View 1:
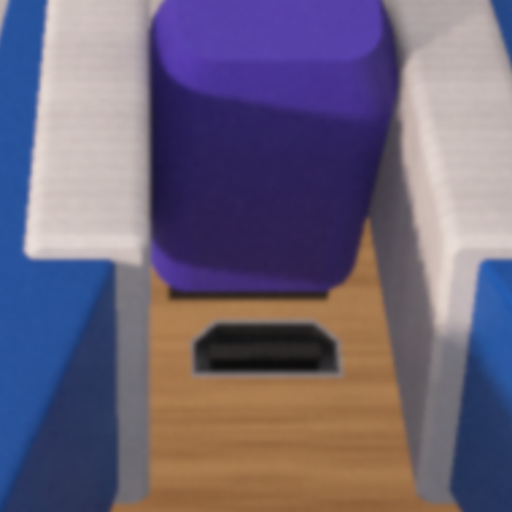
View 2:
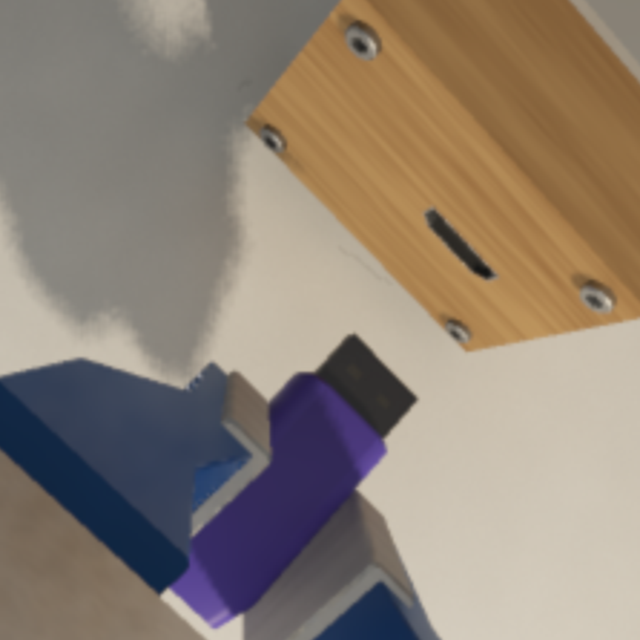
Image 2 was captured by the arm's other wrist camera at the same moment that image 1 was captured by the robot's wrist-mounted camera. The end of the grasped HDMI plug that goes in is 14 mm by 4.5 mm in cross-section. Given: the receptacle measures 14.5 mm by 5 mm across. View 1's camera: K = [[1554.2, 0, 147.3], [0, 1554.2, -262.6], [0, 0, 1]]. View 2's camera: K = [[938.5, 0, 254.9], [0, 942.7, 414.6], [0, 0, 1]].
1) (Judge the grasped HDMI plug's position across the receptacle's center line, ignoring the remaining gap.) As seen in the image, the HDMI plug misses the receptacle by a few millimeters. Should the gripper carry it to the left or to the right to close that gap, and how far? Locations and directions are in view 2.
To the left, 3 mm

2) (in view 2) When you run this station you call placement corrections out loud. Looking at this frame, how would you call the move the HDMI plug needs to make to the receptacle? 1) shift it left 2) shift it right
1

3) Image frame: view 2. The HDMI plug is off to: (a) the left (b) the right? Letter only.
b

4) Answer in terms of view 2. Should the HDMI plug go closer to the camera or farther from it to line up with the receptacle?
Farther
